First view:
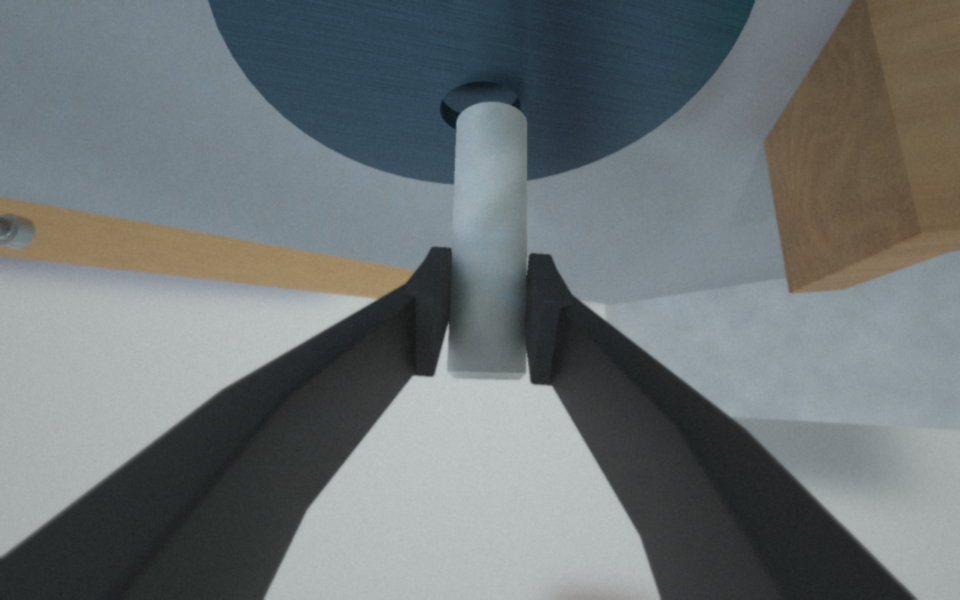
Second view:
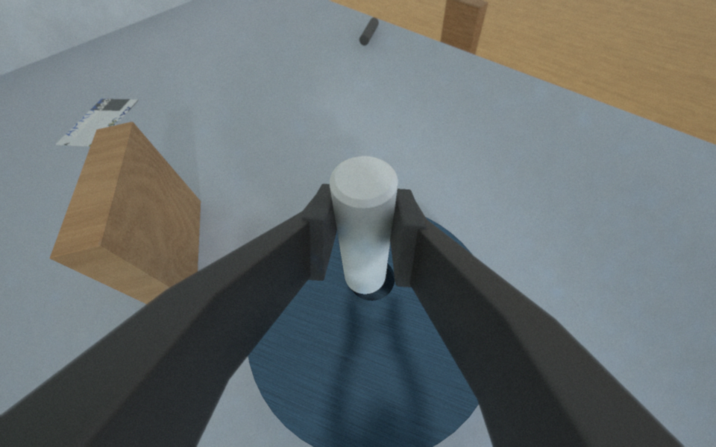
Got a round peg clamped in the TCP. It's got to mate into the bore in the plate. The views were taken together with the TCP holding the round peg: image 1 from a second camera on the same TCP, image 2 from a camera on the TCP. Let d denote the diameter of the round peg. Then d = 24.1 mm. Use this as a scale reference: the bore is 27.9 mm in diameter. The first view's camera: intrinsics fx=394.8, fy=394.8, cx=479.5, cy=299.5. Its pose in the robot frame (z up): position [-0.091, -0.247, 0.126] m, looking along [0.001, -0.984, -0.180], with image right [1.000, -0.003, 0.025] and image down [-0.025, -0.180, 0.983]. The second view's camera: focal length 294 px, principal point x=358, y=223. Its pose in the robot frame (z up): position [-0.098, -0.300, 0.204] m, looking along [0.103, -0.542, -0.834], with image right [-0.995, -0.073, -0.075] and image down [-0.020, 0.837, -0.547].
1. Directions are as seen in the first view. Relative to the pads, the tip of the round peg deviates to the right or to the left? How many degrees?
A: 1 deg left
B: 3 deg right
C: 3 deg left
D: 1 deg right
C
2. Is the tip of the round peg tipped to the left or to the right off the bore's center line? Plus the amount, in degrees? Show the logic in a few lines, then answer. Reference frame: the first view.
Tip at x=491, y=120
50 mm back along its center line: x=488, y=261
If it were straight, that would be at x=496, y=261
The difference has a component of 7.7 px to the left
At about 3.13 px/mm, that's 7.7 / 3.13 = 2.5 mm
Its rear end leans asin(2.5 / 50) = 3° that way, so its tip points to the right
Answer: 3 deg right
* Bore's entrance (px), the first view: x=480, y=110
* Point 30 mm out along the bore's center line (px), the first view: x=482, y=191
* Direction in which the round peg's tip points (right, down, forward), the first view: [0.02, -0.98, 0.18]
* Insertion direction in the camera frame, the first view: [-0.02, -0.98, 0.18]
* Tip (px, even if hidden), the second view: x=365, y=275
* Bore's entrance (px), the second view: x=371, y=278
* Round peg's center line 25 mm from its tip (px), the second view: x=364, y=256
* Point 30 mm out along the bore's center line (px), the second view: x=369, y=255
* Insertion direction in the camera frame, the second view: [0.08, 0.55, 0.83]
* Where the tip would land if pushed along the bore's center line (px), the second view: x=365, y=277
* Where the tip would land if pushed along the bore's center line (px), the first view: x=491, y=110
